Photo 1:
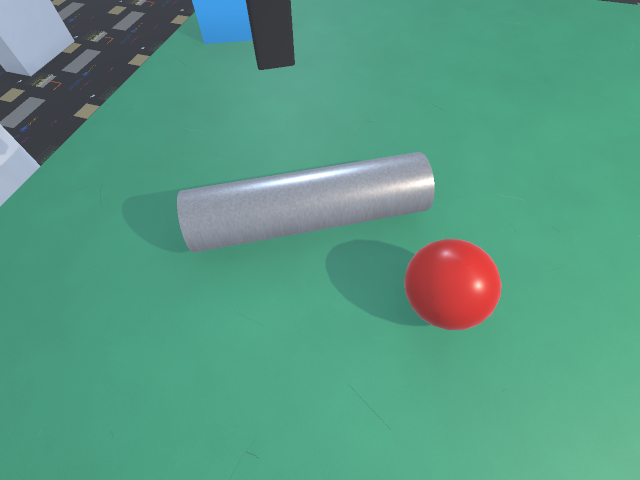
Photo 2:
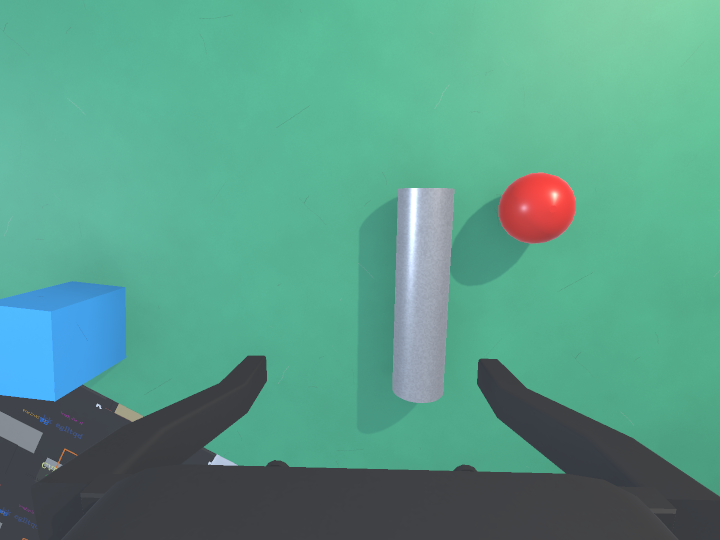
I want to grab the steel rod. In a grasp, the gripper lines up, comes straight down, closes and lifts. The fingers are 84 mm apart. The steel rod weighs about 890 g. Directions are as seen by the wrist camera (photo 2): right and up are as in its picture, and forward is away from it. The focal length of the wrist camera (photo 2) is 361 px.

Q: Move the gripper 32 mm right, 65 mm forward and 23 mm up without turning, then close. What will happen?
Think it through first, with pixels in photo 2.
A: Open fingertips: [349, 298] and [496, 299]
Their height above the table: 37 mm
Way in: clear.
Between the pads: nothing. They close 4 mm short of it.
Answer: The fingers miss it, and close on air.

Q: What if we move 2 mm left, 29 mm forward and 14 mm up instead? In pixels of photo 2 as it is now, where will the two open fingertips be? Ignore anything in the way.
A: [278, 322] and [454, 324]

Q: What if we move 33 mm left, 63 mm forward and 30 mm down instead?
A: [237, 390] and [383, 392]
